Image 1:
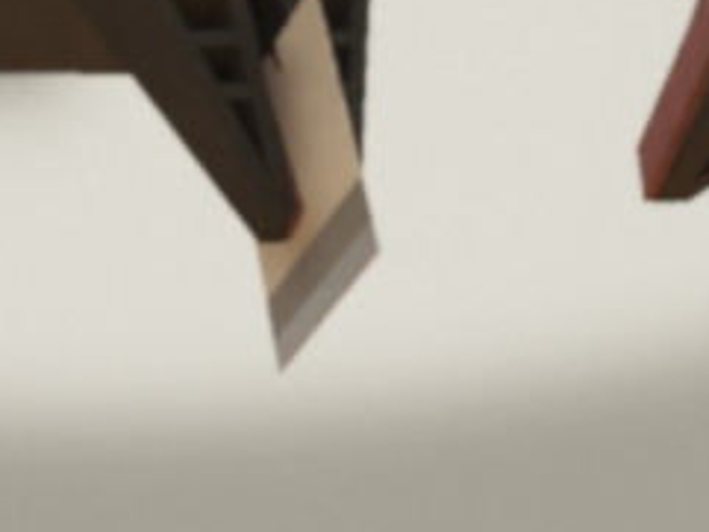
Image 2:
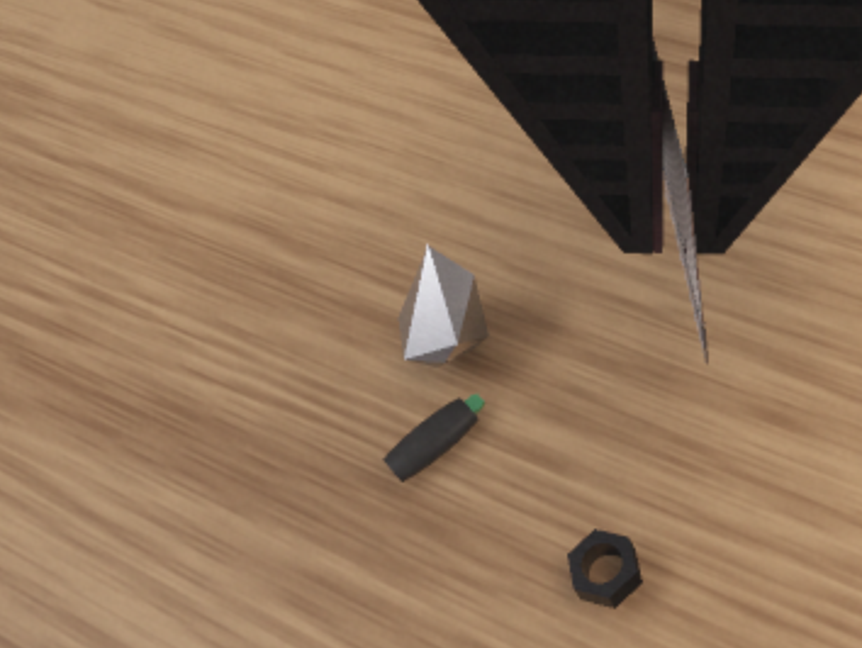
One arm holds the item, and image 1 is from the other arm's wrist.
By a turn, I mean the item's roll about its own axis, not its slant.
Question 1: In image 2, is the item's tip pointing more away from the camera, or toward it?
away
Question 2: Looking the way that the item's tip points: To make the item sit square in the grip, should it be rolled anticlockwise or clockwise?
clockwise
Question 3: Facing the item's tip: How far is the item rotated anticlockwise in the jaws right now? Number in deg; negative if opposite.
-12.0
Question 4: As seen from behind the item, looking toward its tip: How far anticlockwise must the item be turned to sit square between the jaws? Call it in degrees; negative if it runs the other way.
-12.0
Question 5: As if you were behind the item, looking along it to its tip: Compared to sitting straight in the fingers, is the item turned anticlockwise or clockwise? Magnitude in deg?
12.0 degrees anticlockwise
